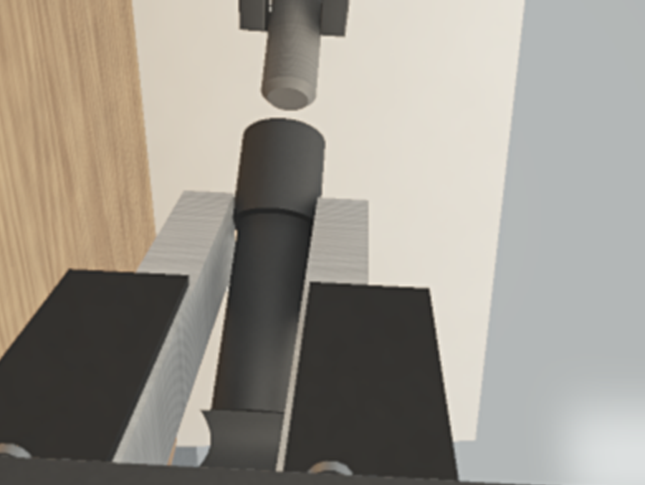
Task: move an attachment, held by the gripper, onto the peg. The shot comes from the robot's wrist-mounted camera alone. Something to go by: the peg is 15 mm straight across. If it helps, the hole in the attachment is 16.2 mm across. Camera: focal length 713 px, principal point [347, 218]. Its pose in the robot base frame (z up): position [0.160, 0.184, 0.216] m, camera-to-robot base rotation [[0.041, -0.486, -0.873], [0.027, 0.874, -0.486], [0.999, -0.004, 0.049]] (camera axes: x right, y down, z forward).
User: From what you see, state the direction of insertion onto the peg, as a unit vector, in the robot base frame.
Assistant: [0.07, -0.99, 0.07]
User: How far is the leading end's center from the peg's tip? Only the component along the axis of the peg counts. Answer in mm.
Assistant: 13.9 mm
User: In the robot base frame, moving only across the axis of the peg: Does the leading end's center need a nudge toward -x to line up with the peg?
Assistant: yes
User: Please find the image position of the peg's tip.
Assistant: [287, 99]
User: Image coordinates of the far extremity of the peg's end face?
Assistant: [286, 110]
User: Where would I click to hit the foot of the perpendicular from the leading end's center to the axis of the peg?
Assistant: [283, 144]
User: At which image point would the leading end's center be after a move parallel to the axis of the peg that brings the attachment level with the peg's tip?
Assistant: [288, 94]
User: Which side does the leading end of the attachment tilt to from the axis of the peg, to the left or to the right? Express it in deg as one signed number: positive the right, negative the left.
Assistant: 0
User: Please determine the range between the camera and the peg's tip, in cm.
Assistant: 19.3 cm
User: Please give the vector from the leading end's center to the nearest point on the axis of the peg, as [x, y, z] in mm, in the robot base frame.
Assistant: [-2.5, -0.2, -0.3]
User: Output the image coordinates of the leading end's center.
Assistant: [284, 139]
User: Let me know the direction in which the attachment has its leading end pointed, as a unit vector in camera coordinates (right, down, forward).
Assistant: [0.05, -0.91, 0.42]
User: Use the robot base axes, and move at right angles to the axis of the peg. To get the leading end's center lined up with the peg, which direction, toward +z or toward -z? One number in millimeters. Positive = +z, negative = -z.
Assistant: -0.3
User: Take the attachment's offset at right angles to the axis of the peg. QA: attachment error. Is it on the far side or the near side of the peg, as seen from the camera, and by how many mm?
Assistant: Near side, 2.6 mm
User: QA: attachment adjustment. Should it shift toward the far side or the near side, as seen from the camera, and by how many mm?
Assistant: Far side, 2.6 mm
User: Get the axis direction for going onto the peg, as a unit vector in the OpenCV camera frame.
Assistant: [0.05, -0.91, 0.42]
